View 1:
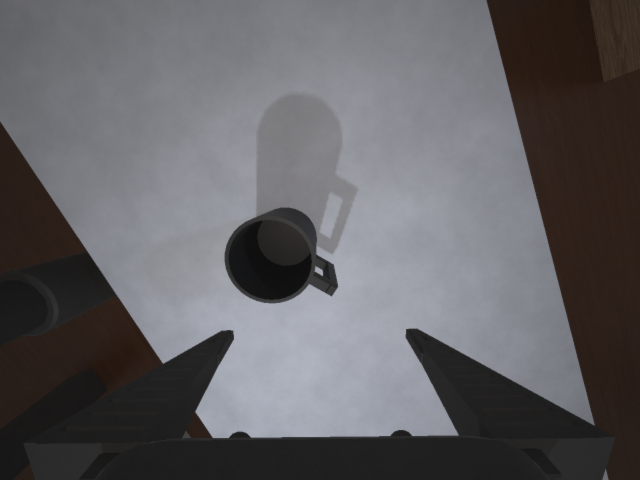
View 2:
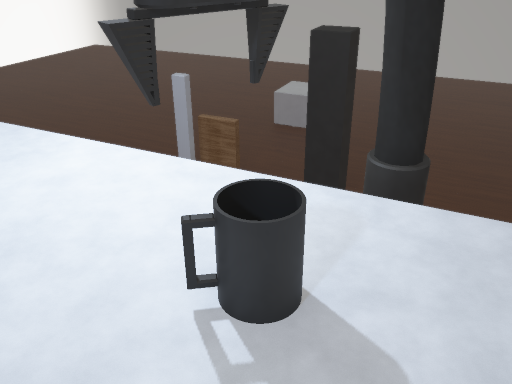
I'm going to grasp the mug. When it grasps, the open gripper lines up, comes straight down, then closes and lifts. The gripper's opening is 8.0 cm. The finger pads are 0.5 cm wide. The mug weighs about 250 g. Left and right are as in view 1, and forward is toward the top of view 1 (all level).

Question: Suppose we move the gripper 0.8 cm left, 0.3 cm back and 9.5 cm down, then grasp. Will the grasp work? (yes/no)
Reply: no

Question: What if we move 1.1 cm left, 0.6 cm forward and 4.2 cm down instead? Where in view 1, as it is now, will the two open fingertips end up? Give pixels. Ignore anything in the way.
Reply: (239, 287) and (365, 286)

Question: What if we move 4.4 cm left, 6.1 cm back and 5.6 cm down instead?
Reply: (207, 363) and (314, 362)

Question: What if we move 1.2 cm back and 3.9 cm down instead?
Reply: (256, 314) and (382, 313)

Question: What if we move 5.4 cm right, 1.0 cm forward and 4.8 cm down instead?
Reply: (340, 277) and (462, 276)
